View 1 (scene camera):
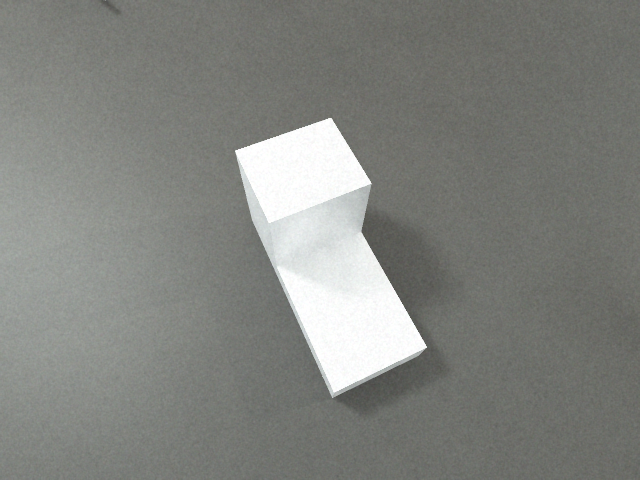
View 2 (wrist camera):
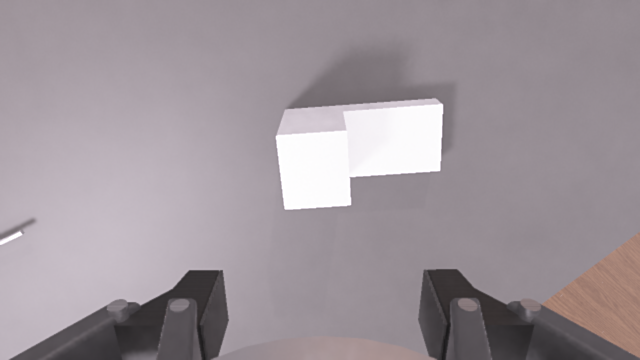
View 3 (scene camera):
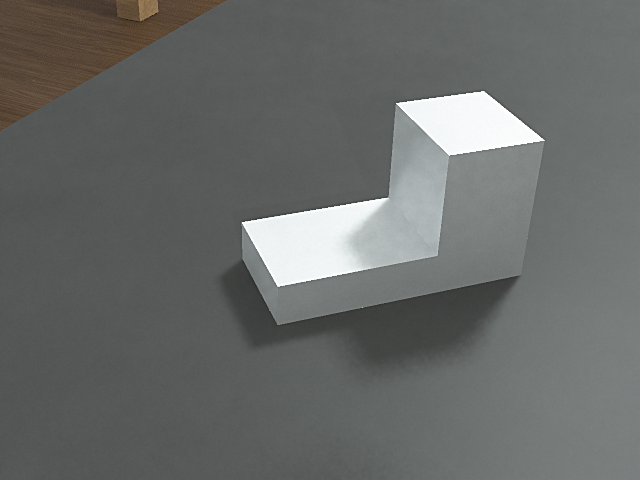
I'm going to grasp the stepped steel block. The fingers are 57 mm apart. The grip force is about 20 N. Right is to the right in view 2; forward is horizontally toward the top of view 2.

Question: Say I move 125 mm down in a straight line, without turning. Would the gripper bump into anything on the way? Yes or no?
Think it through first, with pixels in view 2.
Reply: Path of the gripper's tip: (323, 295) to (322, 152)
Height above the table: 148 mm to 23 mm
Nothing is in the way.
Answer: No
